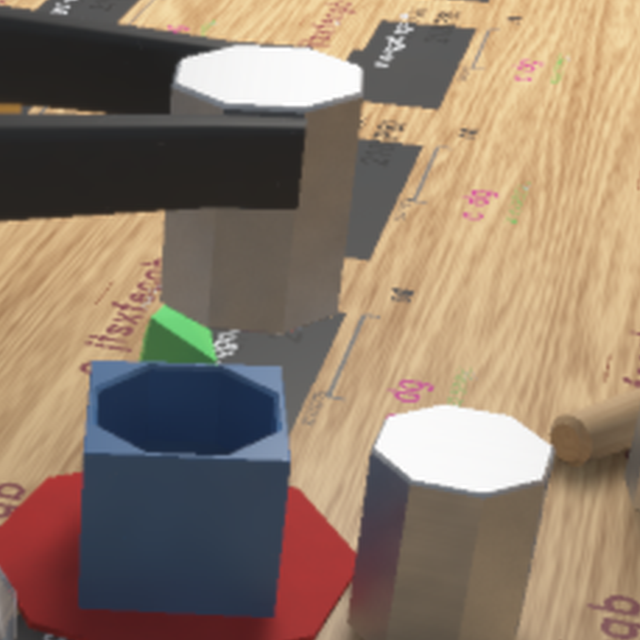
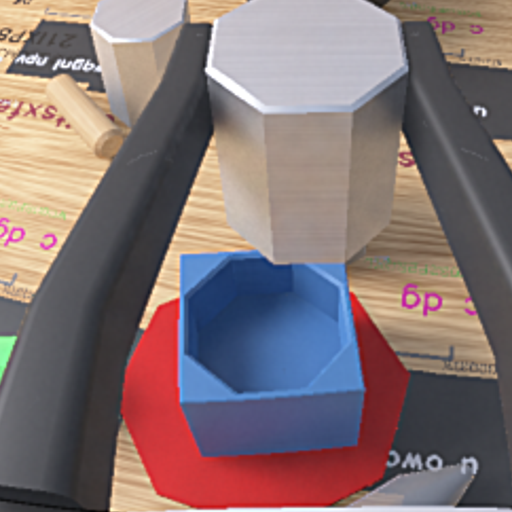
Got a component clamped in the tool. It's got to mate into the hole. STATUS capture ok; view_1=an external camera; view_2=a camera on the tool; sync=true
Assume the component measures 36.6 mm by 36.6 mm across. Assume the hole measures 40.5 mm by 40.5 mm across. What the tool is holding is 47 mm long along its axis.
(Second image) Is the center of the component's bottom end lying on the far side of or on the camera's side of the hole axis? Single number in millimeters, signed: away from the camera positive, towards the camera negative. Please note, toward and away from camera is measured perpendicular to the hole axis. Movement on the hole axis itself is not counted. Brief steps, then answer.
The second image: lower end at [308, 200], hole at [265, 318]
The first image: lower end at [249, 296], hole at [186, 407]
Let g be the gap along the axis, d the offset away from the second image's camera, and s the offset to the right in the second image
s ≈ 12.1 mm
In the second image it looks 26.2 mm out along the axis: 0.5 g + 0.87 d - 0.06 s = 26.2
In the first image it looks 24.2 mm out along the axis: 0.88 g - 0.48 s = 24.2
Solving: g = 34.1 mm, d = 11.4 mm
=> +11.4
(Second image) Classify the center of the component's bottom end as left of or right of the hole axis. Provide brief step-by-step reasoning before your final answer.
Lower end at [308, 200], hole at [265, 318]
Gap along the axis ≈ 34.0 mm
Pushed straight in, it lands at [309, 279]
Its miss has a component of 46.0 px right
Scale that way ≈ 3.81 px/mm
Offset = 46.0 / 3.81 = 12.1 mm
=> Right
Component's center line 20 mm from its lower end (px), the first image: [257, 206]
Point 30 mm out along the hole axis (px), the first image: [194, 286]
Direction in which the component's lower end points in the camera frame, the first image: [0.01, 0.83, 0.56]
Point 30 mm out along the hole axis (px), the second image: [258, 253]
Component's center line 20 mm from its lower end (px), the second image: [307, 141]
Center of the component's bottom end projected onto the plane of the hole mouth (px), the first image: [237, 436]
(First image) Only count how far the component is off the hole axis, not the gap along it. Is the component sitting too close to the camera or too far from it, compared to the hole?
Too close
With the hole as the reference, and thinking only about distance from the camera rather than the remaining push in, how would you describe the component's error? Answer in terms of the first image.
Closer to the camera than the target
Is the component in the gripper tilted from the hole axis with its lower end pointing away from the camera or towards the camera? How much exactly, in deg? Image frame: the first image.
0 degrees
